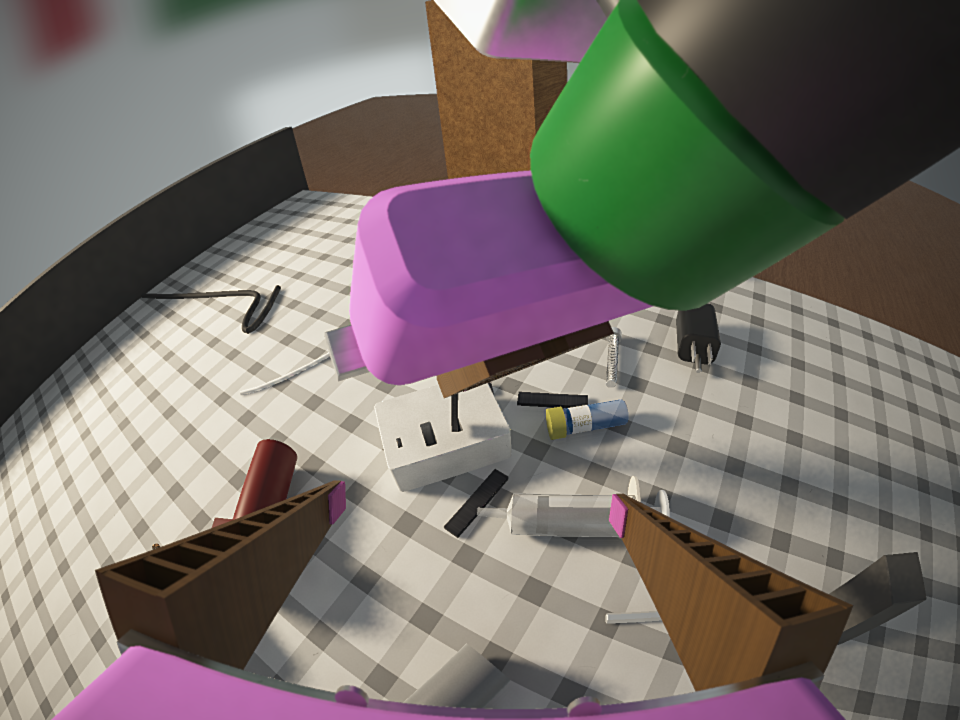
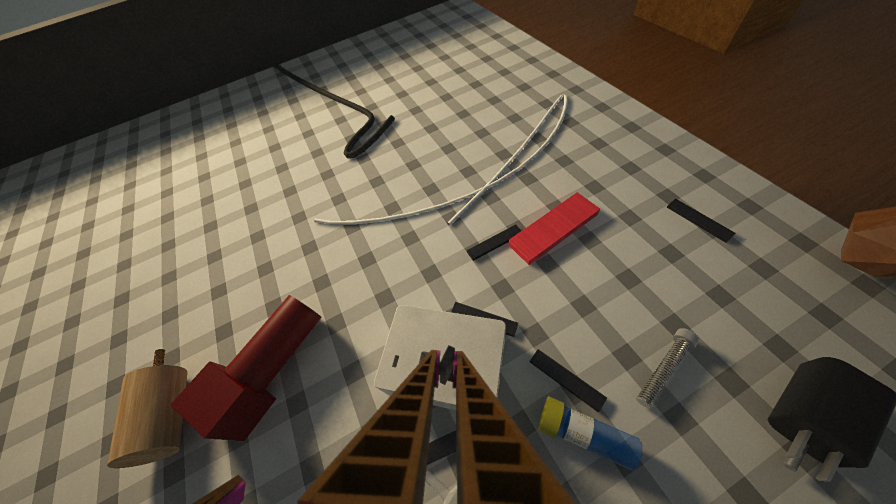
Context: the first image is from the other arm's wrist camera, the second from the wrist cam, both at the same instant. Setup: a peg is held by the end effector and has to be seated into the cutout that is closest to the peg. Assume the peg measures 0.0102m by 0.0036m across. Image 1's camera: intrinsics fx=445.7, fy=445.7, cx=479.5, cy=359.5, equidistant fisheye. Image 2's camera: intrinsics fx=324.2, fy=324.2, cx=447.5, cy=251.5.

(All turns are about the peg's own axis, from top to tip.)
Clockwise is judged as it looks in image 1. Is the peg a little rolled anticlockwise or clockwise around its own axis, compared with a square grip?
clockwise
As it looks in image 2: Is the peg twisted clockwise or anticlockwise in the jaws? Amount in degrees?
23 degrees clockwise
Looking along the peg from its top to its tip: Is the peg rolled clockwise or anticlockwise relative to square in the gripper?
clockwise
